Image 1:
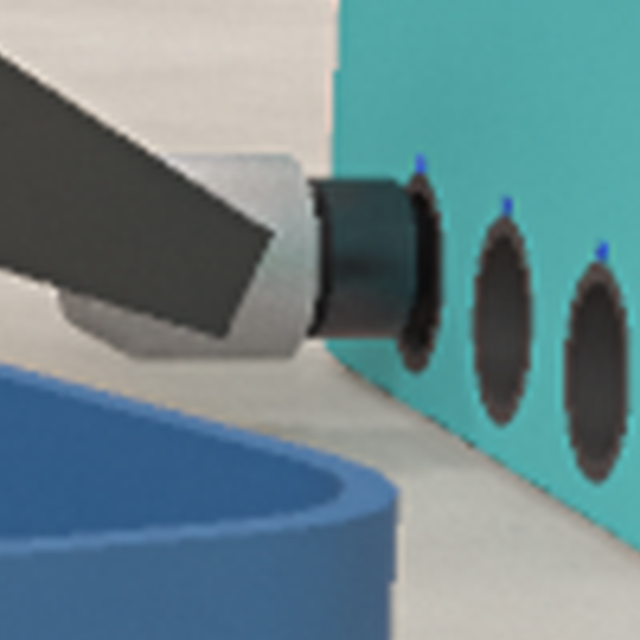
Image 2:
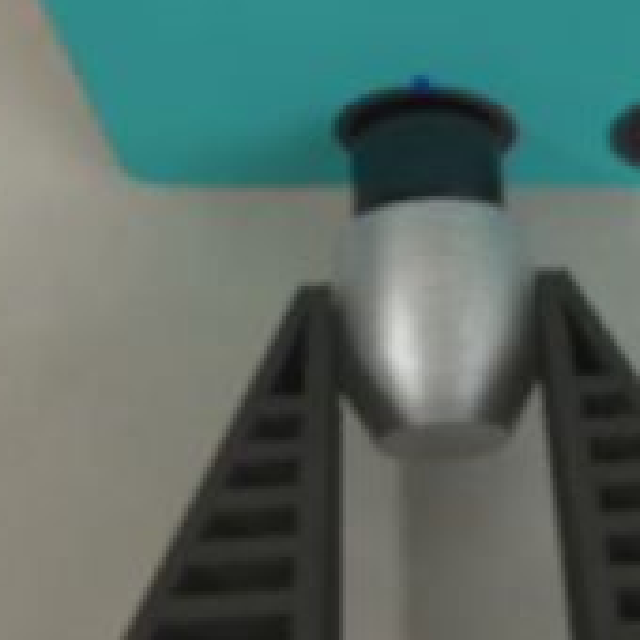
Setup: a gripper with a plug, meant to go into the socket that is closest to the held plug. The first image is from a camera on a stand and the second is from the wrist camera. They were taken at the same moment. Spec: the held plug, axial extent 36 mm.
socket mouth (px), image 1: (416, 273)
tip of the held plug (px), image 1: (411, 257)
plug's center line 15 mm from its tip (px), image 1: (274, 257)
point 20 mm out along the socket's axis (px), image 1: (228, 271)
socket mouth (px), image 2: (425, 132)
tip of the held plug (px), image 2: (424, 130)
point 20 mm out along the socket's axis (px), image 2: (421, 295)
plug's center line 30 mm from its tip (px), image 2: (440, 383)
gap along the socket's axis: 0.6 mm
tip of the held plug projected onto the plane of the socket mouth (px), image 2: (424, 125)
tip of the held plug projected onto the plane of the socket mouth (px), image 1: (417, 257)

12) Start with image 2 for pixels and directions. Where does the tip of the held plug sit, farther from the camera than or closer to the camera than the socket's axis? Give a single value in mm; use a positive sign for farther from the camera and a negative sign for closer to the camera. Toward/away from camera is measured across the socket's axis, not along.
-1.6

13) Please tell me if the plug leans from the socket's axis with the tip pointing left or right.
left

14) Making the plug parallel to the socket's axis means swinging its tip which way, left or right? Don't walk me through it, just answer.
right
